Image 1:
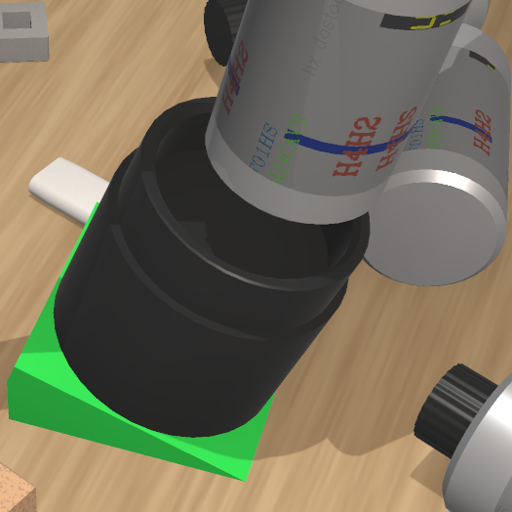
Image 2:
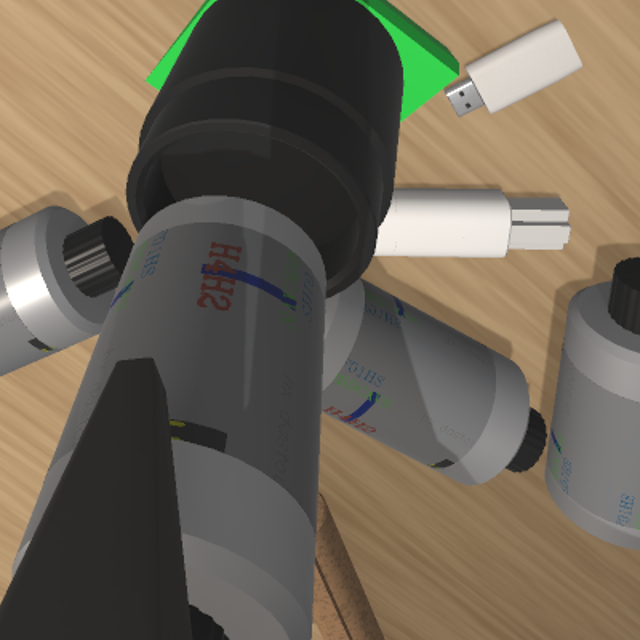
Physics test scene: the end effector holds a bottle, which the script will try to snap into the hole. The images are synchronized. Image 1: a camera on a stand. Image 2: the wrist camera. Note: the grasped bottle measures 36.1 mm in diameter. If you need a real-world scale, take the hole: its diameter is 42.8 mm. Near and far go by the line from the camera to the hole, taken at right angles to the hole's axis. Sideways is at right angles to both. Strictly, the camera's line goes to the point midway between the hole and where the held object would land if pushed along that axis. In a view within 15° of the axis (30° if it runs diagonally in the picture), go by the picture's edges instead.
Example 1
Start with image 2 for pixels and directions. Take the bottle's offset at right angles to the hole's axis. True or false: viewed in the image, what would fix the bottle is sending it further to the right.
True
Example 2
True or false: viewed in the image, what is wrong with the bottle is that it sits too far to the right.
False
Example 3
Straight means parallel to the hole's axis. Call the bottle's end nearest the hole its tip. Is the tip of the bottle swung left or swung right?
It's swung left.
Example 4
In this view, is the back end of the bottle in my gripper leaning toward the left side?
No
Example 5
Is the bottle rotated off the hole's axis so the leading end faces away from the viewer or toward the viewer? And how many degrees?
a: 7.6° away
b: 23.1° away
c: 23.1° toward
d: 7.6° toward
a
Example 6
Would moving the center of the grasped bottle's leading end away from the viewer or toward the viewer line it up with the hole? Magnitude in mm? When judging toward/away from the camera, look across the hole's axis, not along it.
toward, 3 mm
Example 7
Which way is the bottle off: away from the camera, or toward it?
away
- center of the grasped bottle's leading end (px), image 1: (293, 163)
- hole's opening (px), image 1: (258, 188)
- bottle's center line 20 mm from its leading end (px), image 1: (324, 84)
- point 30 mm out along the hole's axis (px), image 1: (324, 82)
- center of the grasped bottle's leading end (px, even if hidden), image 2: (228, 267)
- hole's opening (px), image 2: (246, 222)
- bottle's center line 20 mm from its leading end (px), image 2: (211, 349)
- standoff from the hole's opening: 9 mm
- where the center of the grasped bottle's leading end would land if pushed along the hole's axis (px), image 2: (239, 232)
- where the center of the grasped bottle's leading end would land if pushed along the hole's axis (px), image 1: (273, 194)
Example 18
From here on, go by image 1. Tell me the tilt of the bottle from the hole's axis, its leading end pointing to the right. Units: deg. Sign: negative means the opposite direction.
8.6
